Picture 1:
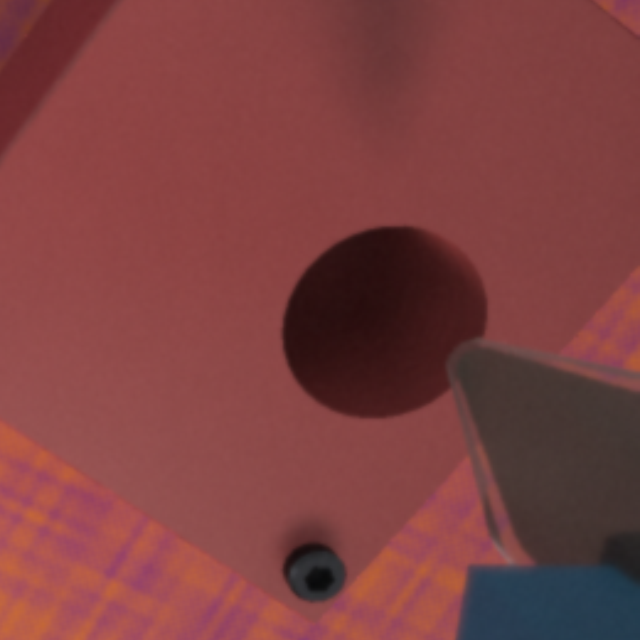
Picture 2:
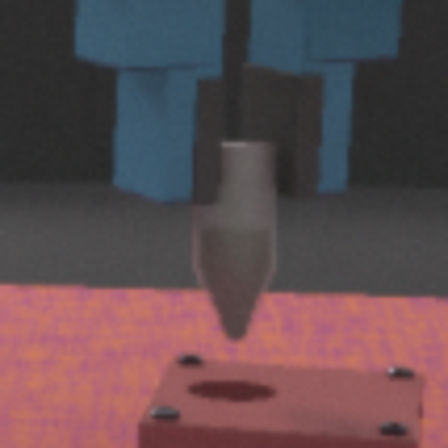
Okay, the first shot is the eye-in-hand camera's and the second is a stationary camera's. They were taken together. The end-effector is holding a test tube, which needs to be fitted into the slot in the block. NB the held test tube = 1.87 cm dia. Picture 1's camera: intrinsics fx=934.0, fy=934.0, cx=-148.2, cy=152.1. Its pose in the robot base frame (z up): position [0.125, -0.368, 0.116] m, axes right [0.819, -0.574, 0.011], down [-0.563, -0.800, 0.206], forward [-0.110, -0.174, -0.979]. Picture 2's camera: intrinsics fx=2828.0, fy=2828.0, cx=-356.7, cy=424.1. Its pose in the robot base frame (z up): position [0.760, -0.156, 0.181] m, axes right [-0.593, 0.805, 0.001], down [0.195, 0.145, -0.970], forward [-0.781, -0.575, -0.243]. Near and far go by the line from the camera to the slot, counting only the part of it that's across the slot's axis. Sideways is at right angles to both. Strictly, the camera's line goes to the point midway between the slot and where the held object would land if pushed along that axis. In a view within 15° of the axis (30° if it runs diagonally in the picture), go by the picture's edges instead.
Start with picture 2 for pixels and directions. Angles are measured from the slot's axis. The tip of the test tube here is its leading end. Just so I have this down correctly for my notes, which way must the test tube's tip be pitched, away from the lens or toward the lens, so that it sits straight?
Away

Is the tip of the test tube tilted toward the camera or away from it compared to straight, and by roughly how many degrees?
Toward the camera, 7°

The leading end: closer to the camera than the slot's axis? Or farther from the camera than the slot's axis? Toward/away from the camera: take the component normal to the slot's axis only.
Closer

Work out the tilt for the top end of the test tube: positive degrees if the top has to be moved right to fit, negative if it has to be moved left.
+3°
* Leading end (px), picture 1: (473, 361)
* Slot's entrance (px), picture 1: (384, 324)
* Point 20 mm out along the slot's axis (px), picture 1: (521, 417)
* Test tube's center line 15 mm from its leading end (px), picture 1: (596, 470)
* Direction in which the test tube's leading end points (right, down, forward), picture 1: [0.00, -0.34, 0.94]
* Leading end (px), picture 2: (235, 340)
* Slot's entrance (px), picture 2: (232, 390)
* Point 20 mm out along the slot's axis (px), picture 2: (236, 308)
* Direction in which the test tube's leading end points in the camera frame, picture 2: [0.03, 0.99, 0.11]
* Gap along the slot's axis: 12.5 mm
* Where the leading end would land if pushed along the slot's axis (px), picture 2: (232, 392)
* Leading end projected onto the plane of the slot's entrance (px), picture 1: (393, 310)

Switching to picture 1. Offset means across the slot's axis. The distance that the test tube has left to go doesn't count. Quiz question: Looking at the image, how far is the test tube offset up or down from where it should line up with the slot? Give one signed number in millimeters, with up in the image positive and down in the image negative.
+1.7 mm

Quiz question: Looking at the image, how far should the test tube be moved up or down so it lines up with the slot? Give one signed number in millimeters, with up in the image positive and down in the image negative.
-1.7 mm
